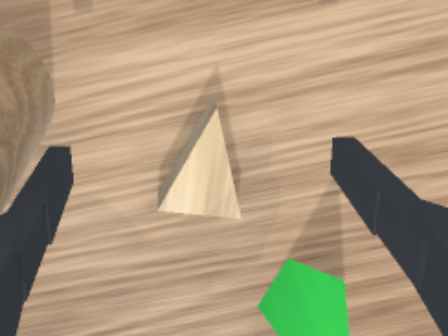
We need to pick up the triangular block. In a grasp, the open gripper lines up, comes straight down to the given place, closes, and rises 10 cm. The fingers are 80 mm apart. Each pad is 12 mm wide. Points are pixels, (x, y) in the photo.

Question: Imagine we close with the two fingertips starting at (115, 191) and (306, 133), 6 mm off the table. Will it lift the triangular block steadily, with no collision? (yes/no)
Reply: yes
